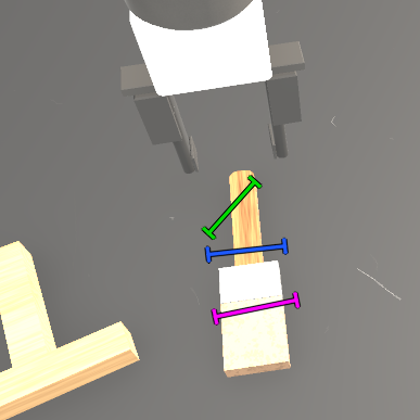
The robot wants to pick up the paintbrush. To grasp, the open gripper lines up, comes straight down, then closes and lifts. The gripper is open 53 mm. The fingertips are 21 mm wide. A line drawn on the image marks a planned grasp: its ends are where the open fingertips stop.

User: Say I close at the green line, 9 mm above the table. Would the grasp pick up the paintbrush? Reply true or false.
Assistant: false
